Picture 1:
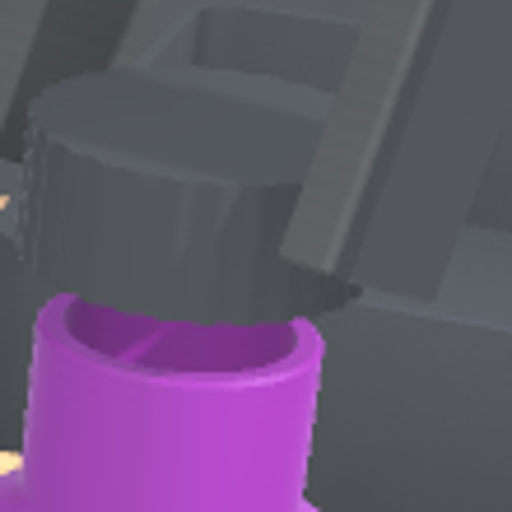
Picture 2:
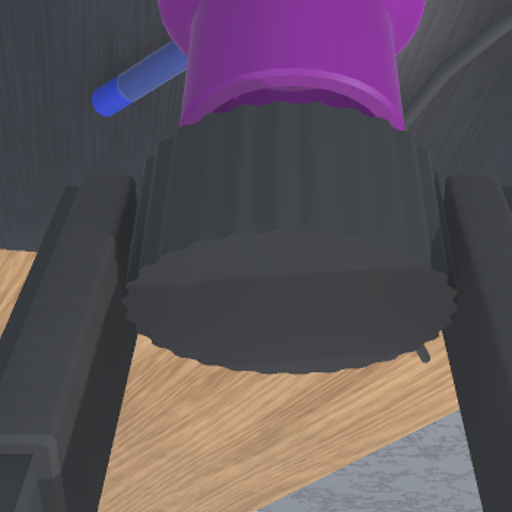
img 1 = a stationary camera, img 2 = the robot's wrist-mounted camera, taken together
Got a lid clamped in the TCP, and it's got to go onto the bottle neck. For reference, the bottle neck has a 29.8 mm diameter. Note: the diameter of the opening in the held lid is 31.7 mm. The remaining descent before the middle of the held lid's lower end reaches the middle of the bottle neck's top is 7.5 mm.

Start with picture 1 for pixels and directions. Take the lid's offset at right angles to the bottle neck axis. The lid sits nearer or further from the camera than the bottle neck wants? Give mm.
Further, 1 mm.
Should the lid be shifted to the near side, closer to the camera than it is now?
Yes
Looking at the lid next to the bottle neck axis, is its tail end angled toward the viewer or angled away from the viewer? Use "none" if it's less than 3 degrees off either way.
none
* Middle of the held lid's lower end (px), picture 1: [191, 259]
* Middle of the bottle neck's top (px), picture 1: [180, 327]
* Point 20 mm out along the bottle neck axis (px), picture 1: [202, 148]
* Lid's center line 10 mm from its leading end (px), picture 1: [202, 169]
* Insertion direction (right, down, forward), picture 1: [-0.02, 0.90, 0.44]
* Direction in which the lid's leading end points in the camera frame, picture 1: [-0.02, 0.90, 0.44]
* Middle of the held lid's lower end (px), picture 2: [290, 191]
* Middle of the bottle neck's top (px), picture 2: [291, 143]
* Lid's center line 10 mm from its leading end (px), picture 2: [290, 269]
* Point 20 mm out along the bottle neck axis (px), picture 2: [292, 293]
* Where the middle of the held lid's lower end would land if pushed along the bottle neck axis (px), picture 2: [290, 140]
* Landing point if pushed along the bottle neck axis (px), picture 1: [183, 325]
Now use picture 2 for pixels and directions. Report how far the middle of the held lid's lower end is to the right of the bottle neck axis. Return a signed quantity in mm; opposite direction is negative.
0
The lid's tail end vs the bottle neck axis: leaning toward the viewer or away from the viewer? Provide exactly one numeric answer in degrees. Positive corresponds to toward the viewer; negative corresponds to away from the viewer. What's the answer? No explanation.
0
